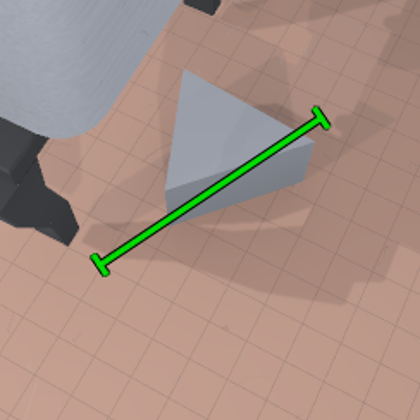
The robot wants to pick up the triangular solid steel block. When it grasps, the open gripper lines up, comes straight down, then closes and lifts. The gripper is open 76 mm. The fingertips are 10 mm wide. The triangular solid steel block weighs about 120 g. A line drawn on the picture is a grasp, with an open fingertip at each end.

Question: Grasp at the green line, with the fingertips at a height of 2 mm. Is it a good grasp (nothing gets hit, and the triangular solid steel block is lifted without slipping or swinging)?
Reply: Yes
